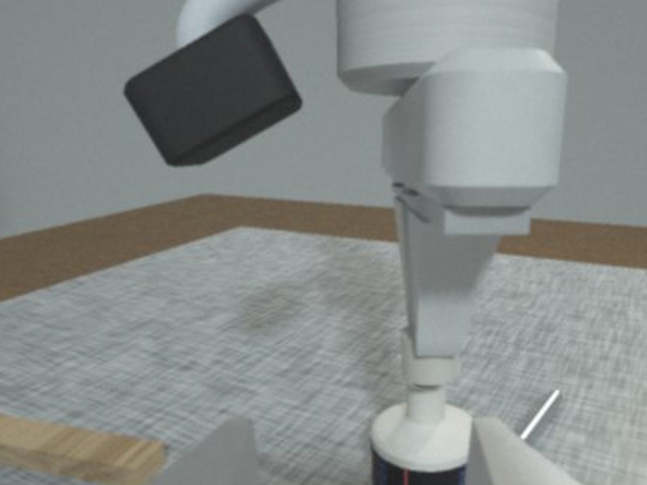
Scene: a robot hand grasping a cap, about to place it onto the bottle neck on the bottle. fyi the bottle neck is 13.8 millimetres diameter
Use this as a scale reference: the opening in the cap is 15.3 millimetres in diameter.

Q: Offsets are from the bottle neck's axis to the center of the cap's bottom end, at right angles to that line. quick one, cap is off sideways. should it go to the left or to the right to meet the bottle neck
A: to the left

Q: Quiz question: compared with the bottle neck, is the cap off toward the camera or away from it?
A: Toward it

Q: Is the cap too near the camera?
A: Yes

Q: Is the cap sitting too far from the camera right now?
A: No

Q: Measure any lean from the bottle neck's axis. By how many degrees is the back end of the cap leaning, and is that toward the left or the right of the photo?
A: 3°, toward the left.

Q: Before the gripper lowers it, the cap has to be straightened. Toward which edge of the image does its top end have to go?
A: Right

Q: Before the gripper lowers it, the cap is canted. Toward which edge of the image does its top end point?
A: Left
